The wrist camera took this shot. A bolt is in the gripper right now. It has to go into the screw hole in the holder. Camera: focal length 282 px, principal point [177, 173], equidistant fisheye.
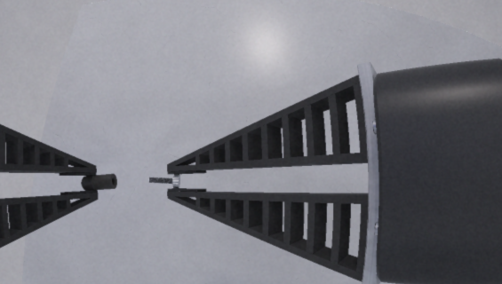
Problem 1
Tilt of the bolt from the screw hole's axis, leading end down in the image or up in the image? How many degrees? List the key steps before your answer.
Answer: Leading end at [149, 179]
10 mm back along its center line: [164, 180]
If it were straight, that would be at [164, 178]
The difference has a component of 1.9 px down in the image
At about 1.53 px/mm, that's 1.9 / 1.53 = 1.2 mm
Its tail end leans asin(1.2 / 10) = 7° that way, so its leading end points up in the image
So: 7 degrees up
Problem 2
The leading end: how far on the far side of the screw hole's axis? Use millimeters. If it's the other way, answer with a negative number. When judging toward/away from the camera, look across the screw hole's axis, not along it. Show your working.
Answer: Leading end at [149, 179], screw hole at [113, 181]
Gap along the axis ≈ 22.6 mm
Pushed straight in, it lands at [118, 182]
Its miss has a component of 4.5 px away from the camera
Scale that way ≈ 0.63 px/mm
Offset = 4.5 / 0.63 = 7.1 mm
So: 7.1
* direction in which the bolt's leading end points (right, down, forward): [-0.99, -0.05, 0.15]
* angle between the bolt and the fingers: 41 degrees
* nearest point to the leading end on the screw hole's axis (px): [145, 178]
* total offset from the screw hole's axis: 7.1 mm
